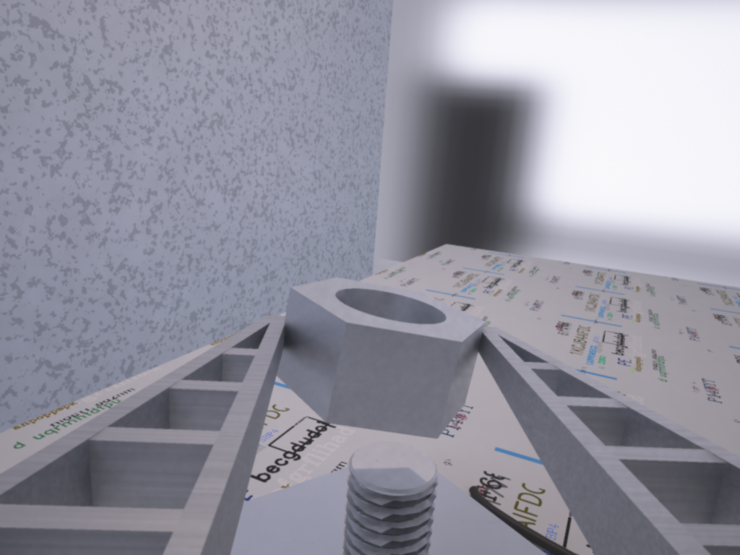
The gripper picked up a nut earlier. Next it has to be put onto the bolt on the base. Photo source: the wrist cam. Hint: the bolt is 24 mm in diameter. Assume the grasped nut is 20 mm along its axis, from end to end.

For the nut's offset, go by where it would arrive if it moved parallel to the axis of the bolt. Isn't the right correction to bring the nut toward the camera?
No

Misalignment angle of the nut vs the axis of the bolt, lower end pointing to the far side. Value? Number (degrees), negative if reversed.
-3

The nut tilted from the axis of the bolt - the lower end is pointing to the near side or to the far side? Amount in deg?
3 degrees to the near side
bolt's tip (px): [393, 463]
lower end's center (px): [372, 390]
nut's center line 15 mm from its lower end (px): [385, 328]
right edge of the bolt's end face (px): [435, 467]
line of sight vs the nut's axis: 67 degrees
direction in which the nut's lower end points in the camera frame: [-0.20, 0.96, 0.19]
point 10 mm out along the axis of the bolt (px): [396, 428]
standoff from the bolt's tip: 26 mm
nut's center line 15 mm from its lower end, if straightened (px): [377, 327]
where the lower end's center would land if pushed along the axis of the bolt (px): [364, 489]
